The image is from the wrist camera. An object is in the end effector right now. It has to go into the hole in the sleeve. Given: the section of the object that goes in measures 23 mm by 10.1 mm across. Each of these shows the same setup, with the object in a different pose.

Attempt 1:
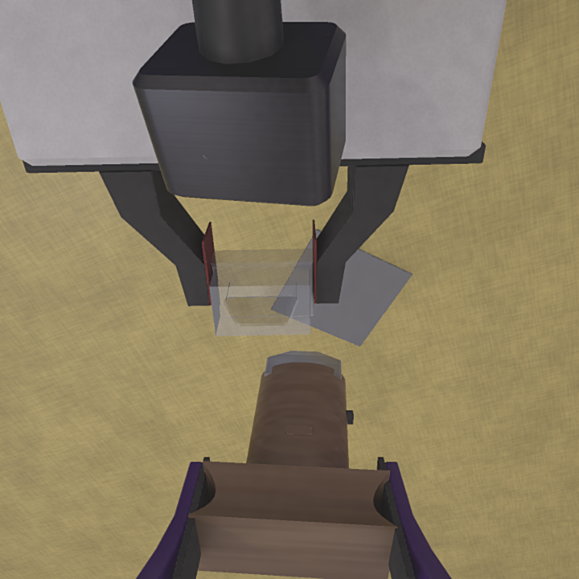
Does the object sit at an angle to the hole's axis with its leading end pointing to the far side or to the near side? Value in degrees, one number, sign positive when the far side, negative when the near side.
0
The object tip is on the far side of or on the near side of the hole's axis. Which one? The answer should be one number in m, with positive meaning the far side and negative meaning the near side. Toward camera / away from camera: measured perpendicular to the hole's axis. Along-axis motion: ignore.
+0.0090
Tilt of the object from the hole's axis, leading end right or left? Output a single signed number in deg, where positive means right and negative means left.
+4

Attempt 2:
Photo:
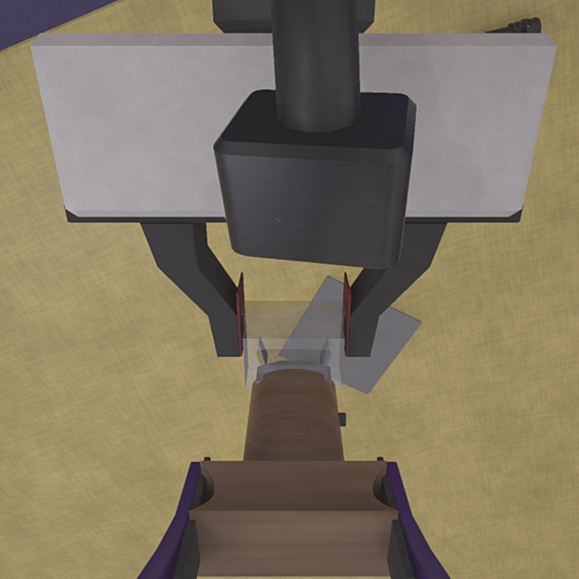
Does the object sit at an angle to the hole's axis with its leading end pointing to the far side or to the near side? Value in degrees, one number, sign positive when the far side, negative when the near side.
0
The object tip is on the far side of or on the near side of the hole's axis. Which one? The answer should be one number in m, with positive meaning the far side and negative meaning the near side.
0.0000
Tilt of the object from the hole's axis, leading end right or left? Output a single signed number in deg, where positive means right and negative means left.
0

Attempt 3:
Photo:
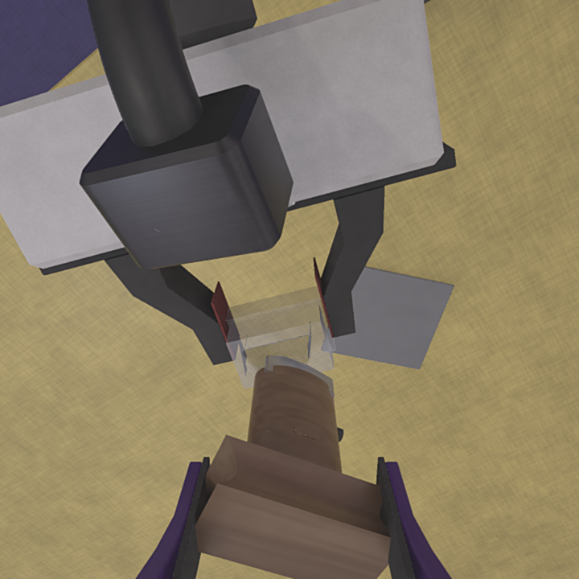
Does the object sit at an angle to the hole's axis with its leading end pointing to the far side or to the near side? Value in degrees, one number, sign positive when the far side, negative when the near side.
0
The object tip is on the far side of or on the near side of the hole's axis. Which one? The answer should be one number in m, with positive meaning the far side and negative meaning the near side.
-0.0009
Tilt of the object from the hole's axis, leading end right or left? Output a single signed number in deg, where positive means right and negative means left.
0

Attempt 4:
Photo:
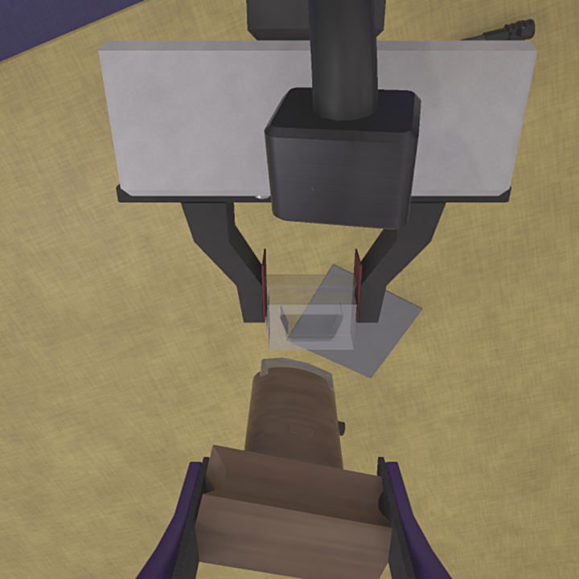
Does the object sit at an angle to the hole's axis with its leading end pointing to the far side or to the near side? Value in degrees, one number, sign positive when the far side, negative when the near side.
0
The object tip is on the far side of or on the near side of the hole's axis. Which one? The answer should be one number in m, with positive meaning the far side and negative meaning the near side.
-0.0017
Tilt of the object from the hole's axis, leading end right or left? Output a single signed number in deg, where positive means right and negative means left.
0
